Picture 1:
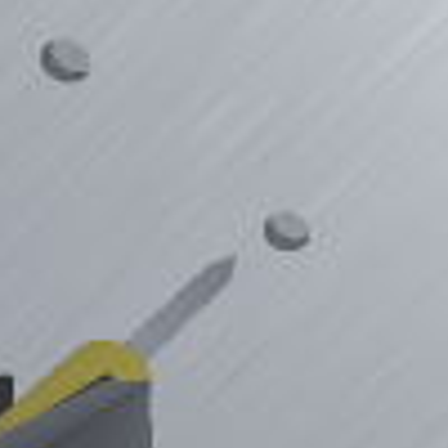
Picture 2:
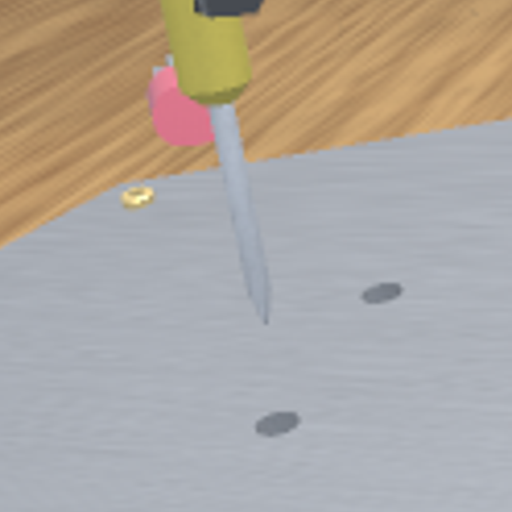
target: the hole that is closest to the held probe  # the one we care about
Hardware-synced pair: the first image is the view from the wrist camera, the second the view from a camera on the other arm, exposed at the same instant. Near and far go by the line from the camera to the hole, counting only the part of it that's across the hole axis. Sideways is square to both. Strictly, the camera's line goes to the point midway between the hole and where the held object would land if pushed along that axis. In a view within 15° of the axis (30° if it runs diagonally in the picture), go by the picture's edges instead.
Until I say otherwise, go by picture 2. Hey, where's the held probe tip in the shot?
(266, 324)

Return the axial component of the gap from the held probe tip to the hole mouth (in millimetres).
9.9 mm

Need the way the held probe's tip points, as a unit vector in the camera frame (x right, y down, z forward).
[0.17, 0.94, 0.30]

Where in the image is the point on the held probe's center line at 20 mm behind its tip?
(227, 136)

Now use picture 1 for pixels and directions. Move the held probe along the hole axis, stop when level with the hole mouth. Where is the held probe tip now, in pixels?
(260, 215)

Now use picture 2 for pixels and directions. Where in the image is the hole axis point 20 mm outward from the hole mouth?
(235, 251)

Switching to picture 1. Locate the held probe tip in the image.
(234, 258)

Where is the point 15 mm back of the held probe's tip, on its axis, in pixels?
(165, 324)

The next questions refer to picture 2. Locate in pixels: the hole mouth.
(277, 423)

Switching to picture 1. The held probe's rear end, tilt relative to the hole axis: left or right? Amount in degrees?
Left, 8 degrees

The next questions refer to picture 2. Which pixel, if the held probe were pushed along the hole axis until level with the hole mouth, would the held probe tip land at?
(286, 407)

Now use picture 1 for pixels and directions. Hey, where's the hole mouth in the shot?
(286, 231)

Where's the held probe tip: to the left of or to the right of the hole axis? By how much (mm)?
Left, 3.1 mm
